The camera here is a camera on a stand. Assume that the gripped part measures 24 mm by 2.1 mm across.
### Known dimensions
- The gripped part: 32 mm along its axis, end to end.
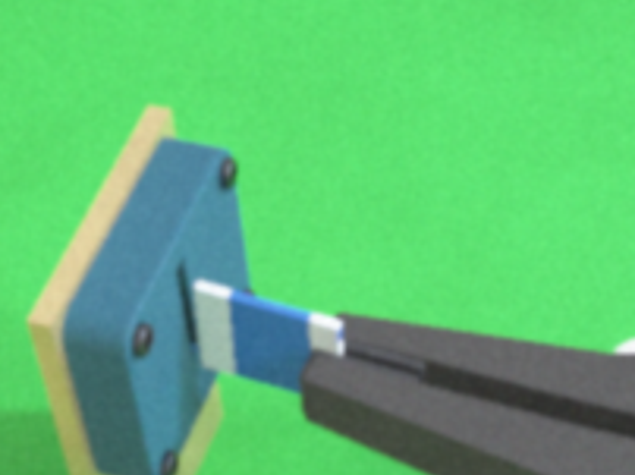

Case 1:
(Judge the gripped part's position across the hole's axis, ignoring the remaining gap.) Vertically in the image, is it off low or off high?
Low
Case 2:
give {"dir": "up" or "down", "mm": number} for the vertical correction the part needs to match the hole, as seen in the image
{"dir": "up", "mm": 3}
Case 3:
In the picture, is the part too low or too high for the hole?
It's too low in the picture.
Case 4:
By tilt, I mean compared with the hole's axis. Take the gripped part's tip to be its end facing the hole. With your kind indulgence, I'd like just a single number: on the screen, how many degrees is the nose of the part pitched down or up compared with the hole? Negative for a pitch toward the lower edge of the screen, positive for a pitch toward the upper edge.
+3.9°
